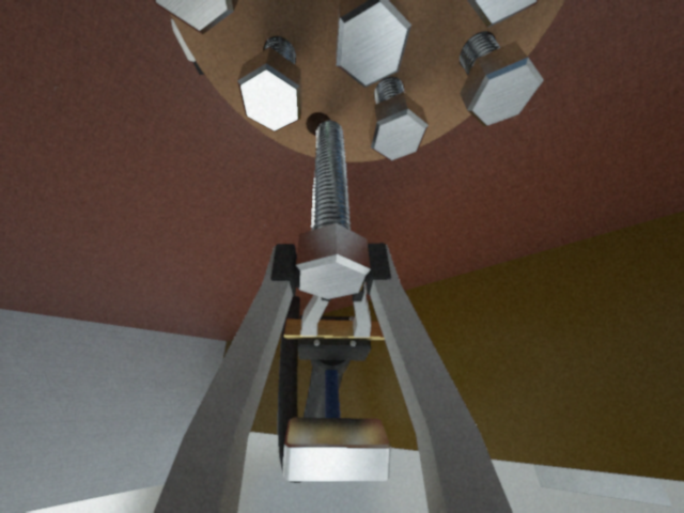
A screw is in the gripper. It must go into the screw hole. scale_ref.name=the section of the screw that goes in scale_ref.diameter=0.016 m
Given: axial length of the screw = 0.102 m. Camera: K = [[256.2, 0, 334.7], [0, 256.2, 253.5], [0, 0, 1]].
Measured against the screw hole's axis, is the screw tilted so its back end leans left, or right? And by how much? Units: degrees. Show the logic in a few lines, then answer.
Tip at (330, 132)
50 mm back along its center line: (330, 186)
If it were straight, that would be at (330, 197)
The difference has a component of 0.3 px left
At about 2.06 px/mm, that's 0.3 / 2.06 = 0.1 mm
Its back end leans asin(0.1 / 50) = 0° that way
Final answer: 0 degrees

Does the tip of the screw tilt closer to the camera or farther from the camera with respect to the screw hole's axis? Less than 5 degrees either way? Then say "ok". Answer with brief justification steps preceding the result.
Tip at (330, 132)
50 mm back along its center line: (330, 186)
If it were straight, that would be at (330, 197)
The difference has a component of 9.5 px closer to the camera
At about 1.45 px/mm, that's 9.5 / 1.45 = 6.6 mm
Its back end leans asin(6.6 / 50) = 8° that way, so its tip points farther from the camera
Final answer: Farther

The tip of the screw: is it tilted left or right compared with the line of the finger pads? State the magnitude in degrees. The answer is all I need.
0 degrees

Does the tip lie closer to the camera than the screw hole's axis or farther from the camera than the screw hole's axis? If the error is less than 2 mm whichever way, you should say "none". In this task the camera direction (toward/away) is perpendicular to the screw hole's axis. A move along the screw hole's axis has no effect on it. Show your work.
Tip at (330, 132), screw hole at (318, 124)
Gap along the axis ≈ 15.0 mm
Pushed straight in, it lands at (329, 117)
Its miss has a component of 7.8 px closer to the camera
Scale that way ≈ 1.5 px/mm
Offset = 7.8 / 1.5 = 5.2 mm
Final answer: Closer
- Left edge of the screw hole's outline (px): (305, 124)
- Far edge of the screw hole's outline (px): (319, 136)
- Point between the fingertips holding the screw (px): (331, 253)
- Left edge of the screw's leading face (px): (317, 132)
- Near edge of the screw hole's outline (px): (318, 112)
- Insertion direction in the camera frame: [-0.01, -0.87, 0.49]
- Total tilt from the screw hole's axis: 8 degrees
